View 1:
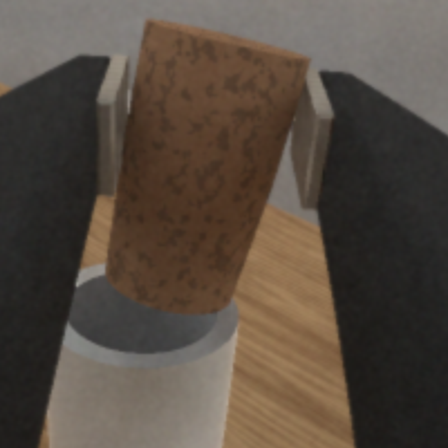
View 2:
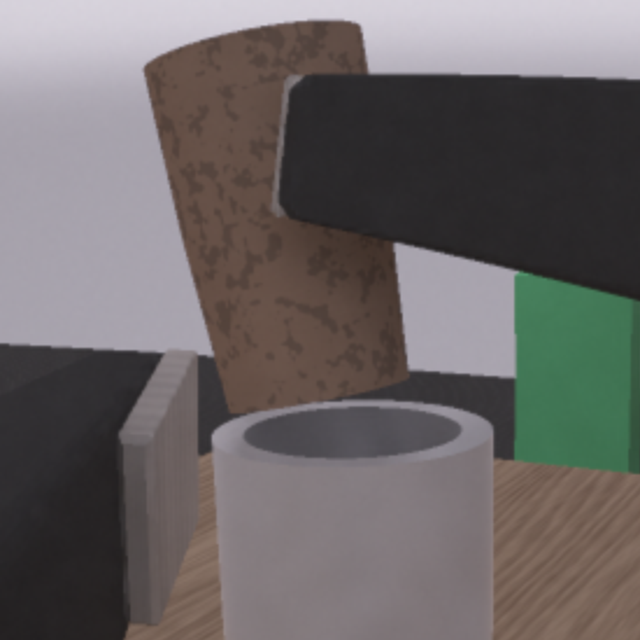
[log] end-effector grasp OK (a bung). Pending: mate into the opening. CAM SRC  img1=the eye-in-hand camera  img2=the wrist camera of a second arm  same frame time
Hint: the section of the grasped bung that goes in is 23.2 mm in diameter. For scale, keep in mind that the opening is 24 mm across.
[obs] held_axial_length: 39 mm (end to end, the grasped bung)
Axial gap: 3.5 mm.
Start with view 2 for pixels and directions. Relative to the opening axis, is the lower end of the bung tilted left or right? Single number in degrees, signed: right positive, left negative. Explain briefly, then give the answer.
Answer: Lower end at (319, 393)
30 mm back along its center line: (267, 128)
If it were straight, that would be at (310, 121)
The difference has a component of 44.0 px left
At about 9.19 px/mm, that's 44.0 / 9.19 = 4.8 mm
Its top leans asin(4.8 / 30) = 9° that way, so its lower end points right
=> 9
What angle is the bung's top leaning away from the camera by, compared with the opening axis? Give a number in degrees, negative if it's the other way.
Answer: 7
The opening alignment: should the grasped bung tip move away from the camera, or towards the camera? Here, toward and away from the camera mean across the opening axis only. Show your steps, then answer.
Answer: View 2: lower end at (319, 393), opening at (352, 430)
View 1: lower end at (168, 283), opening at (140, 308)
Let g be the gap along the axis, d the offset away from view 2's camera, and s the offset to the right in view 2
s ≈ -3.5 mm
In view 2 it looks 4.2 mm out along the axis: 0.97 g + 0.23 d = 4.2
In view 1 it looks 4.2 mm across the axis (right is positive): 0.94 d - 0.35 s = 4.2
Solving: g = 3.6 mm, d = 3.2 mm
=> Towards
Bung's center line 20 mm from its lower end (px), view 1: (198, 163)
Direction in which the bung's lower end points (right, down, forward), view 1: [-0.22, 0.95, 0.21]
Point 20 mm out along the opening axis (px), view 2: (347, 247)
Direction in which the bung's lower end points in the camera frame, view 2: [0.19, 0.97, 0.17]
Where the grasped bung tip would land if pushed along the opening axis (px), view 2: (320, 425)
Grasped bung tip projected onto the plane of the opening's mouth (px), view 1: (167, 301)
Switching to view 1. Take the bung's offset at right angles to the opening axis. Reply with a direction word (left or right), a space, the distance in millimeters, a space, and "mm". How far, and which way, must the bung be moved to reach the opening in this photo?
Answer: left 4.1 mm
